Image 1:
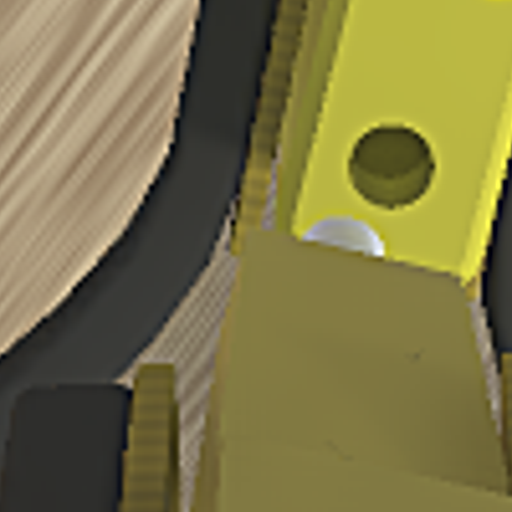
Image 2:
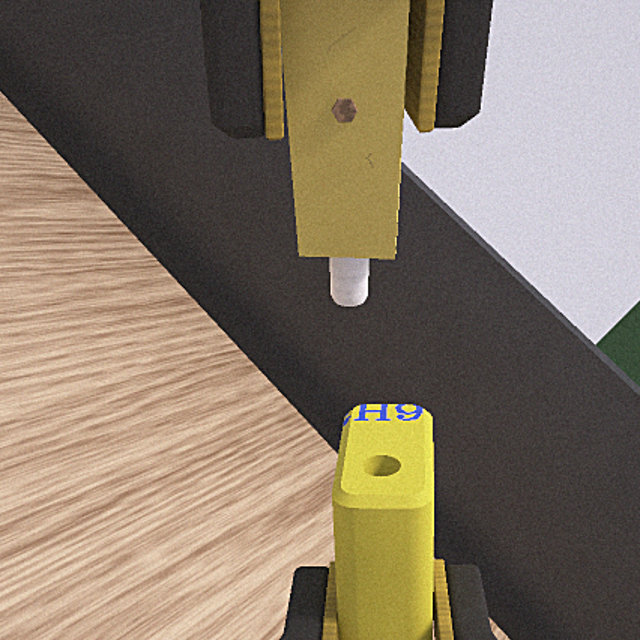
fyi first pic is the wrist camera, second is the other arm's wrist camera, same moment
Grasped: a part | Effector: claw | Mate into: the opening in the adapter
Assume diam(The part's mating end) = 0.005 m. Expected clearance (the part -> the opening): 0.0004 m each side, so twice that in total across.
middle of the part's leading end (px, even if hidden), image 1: (339, 251)
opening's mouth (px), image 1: (391, 166)
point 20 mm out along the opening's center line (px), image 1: (398, 256)
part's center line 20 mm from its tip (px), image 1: (343, 405)
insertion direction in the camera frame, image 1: [-0.05, -0.09, 0.99]
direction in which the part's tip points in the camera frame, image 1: [-0.06, -0.18, 0.98]
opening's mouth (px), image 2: (381, 465)
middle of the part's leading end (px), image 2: (349, 299)
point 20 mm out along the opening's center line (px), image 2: (378, 339)
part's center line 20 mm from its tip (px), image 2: (348, 152)
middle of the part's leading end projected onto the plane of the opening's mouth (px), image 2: (355, 461)
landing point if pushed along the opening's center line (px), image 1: (338, 137)

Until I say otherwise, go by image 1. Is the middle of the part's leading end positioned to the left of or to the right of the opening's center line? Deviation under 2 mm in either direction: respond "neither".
left

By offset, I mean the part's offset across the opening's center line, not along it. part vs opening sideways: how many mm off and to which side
3.4 mm, left

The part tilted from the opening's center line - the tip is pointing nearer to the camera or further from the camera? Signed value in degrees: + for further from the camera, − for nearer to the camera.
-5

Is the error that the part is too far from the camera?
No
